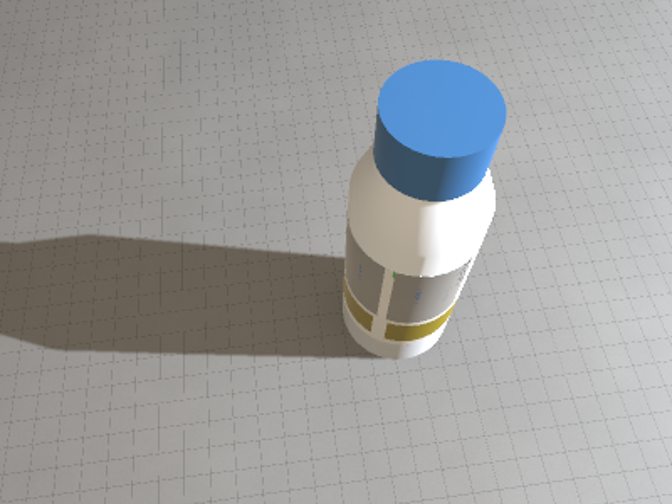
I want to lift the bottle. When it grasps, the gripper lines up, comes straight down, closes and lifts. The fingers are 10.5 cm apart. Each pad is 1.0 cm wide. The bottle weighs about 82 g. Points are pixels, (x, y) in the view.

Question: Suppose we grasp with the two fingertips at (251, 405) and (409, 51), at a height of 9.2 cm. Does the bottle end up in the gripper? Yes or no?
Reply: No
